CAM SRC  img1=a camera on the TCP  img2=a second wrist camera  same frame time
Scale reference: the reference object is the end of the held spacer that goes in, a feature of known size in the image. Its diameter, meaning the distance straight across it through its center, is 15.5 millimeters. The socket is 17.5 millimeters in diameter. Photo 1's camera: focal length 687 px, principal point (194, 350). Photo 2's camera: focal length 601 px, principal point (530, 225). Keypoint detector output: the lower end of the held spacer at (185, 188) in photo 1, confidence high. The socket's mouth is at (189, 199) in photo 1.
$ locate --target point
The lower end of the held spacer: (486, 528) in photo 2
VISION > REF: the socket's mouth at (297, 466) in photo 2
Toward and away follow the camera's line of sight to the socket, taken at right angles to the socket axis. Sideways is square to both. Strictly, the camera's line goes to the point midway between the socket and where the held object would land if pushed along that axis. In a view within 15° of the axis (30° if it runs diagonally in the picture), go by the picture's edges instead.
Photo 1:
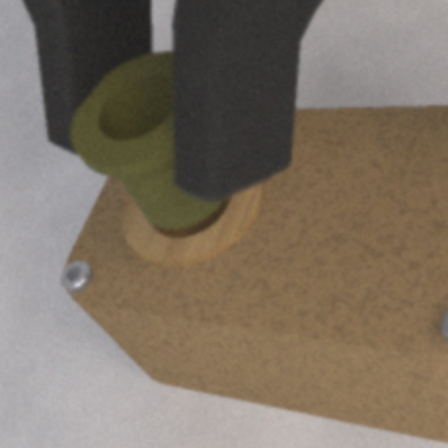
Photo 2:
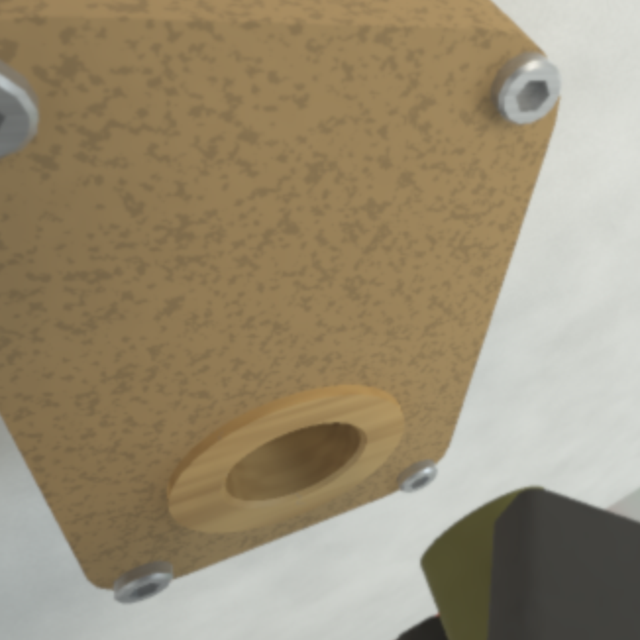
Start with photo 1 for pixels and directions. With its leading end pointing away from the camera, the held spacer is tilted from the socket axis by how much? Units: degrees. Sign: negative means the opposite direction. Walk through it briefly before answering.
If it were straight, the held spacer would be seen about 48° from end-on
It's seen about 47° from end-on
Its back end leans 48 - 47 = 1° toward the camera, so its leading end points away from the camera
Final answer: 1

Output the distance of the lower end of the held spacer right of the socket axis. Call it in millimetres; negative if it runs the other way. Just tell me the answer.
0.4

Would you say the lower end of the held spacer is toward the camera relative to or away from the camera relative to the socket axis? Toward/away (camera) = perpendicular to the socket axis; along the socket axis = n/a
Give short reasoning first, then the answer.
Photo 1: leading end at (185, 188), socket at (189, 199)
Photo 2: leading end at (486, 528), socket at (297, 466)
Let g be the gap along the axis, d the offset away from photo 1's camera, and s the offset to the right in photo 1
s ≈ 0.4 mm
In photo 1 it looks 1.8 mm out along the axis: 0.73 g + 0.68 d = 1.8
In photo 2 it looks 16.3 mm across the axis (right is positive): -0.8 d - 0.6 s = 16.3
Solving: g = 21.7 mm, d = -20.7 mm
Final answer: toward
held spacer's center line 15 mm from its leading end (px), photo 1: (144, 118)
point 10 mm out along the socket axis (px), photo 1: (169, 165)
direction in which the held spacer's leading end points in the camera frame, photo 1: [0.37, 0.46, 0.81]
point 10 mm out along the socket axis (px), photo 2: (318, 537)
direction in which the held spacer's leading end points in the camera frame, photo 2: [-0.48, -0.65, 0.59]
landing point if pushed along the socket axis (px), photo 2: (414, 371)
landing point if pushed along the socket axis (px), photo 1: (231, 266)
